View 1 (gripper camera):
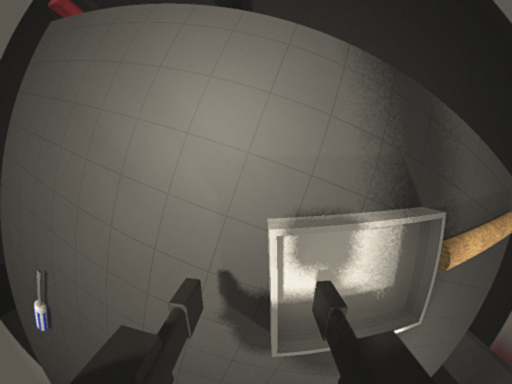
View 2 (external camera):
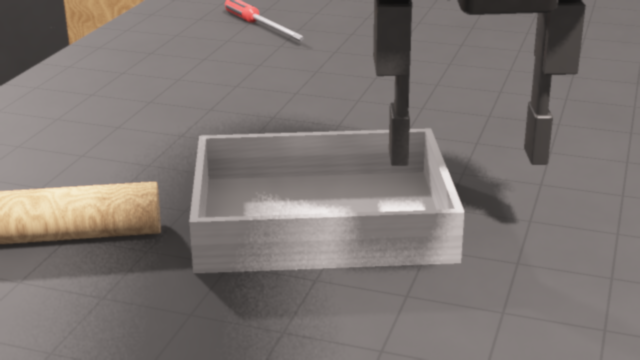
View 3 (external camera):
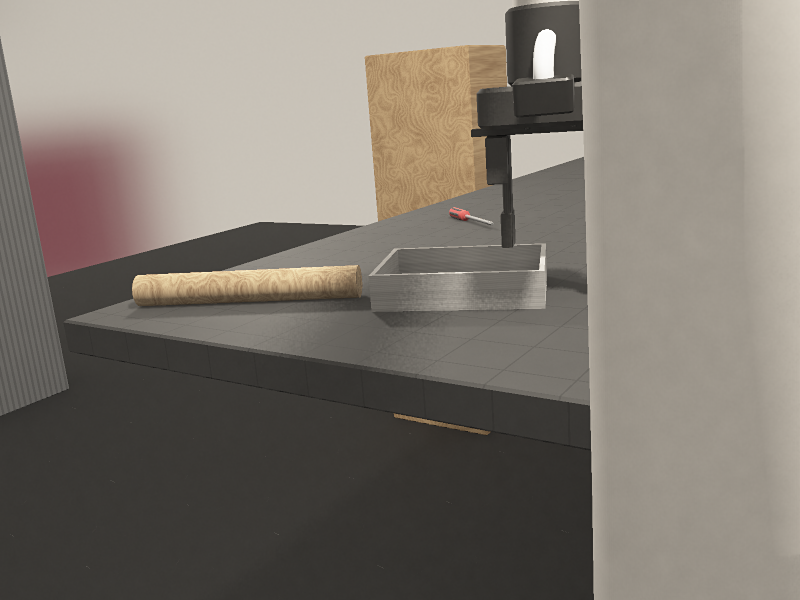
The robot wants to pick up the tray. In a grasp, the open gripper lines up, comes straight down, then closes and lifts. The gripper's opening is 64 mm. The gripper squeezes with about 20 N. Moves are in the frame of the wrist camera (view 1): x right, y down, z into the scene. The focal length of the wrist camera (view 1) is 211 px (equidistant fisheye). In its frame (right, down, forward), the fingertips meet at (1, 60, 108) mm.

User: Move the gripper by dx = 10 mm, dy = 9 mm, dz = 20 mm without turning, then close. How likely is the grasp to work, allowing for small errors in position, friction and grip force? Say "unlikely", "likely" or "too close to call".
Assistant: likely

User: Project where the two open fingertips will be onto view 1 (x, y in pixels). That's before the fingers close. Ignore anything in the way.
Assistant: (224, 294) and (319, 293)
